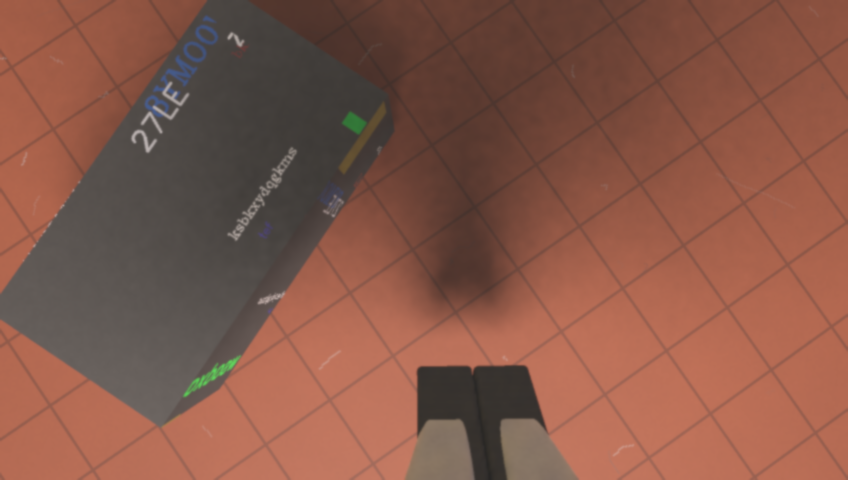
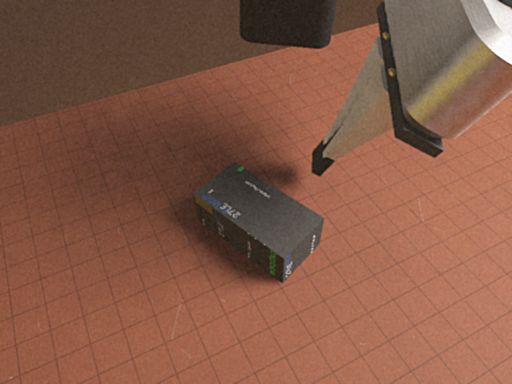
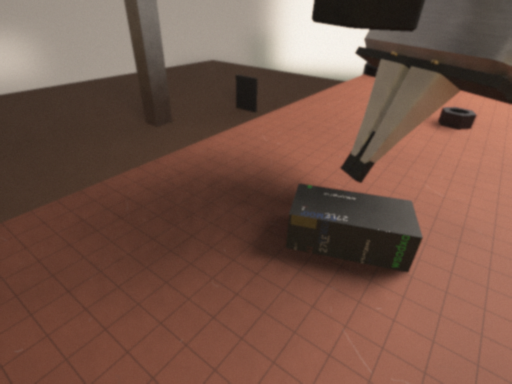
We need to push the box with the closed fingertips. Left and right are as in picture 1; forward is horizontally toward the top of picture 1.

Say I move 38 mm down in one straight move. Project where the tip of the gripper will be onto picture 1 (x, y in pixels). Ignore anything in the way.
(455, 344)

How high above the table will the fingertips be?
-24 mm

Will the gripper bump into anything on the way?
Yes

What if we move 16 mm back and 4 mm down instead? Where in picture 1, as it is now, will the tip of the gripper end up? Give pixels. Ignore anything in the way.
(469, 458)

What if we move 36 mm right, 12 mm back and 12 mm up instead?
(704, 472)
